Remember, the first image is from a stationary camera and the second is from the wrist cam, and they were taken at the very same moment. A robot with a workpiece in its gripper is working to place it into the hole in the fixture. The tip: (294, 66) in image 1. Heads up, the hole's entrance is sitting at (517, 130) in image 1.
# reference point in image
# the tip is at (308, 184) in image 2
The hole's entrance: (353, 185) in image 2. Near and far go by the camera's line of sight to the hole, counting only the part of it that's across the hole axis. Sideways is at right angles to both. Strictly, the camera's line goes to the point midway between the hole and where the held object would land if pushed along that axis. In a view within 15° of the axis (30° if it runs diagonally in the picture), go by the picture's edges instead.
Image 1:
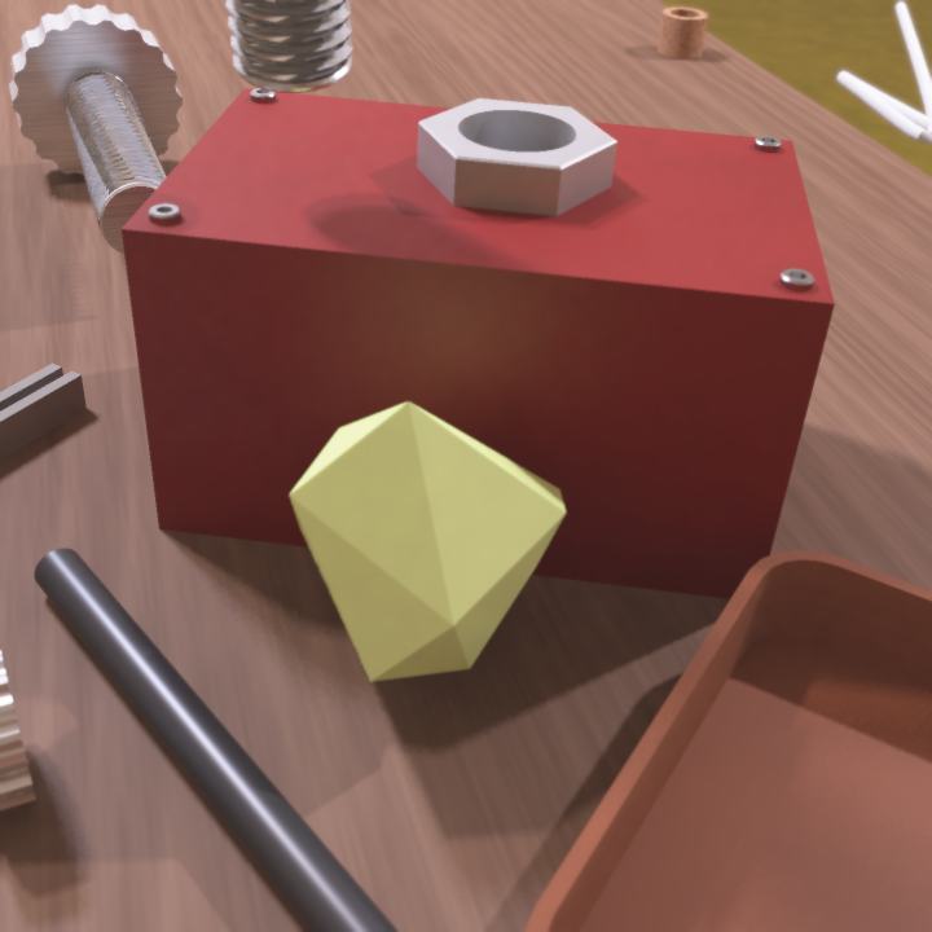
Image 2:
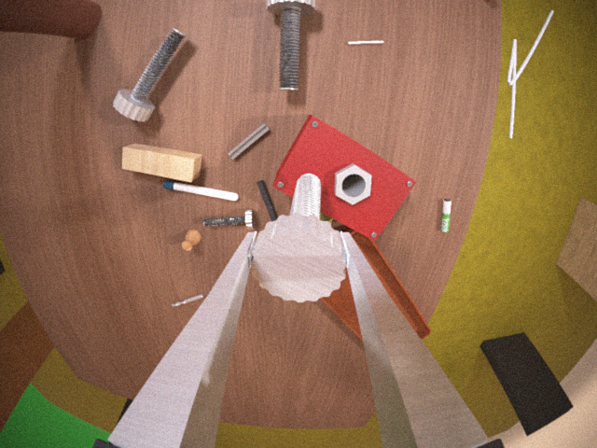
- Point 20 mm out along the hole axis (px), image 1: (526, 16)
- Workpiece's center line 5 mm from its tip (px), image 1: (291, 37)
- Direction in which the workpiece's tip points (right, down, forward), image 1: [-0.02, 0.71, 0.71]
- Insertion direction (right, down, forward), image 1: [-0.05, 0.81, 0.58]
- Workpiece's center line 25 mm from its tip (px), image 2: (307, 198)
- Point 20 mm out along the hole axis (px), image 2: (358, 192)
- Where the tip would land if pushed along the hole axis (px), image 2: (308, 180)
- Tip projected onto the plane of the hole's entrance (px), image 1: (296, 140)

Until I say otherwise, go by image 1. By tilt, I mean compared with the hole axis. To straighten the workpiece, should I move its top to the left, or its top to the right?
Top to the right

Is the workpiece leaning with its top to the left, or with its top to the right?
Top to the left

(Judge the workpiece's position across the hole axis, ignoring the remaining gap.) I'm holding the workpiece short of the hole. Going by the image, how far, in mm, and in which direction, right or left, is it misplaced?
38.9 mm, left

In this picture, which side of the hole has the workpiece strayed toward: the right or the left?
It has strayed toward the left.

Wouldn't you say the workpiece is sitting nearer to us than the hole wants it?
Yes

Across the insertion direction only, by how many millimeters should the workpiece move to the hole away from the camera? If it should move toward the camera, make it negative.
+9.6 mm

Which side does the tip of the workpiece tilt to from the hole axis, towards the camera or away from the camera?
Away

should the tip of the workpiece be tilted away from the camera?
no

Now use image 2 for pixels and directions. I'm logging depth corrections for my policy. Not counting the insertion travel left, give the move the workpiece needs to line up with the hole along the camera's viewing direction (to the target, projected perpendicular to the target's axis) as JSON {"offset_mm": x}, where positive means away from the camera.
{"offset_mm": 20.2}

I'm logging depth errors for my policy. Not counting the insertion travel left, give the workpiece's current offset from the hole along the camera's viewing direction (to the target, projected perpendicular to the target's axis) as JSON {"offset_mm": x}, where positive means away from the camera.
{"offset_mm": -20.2}
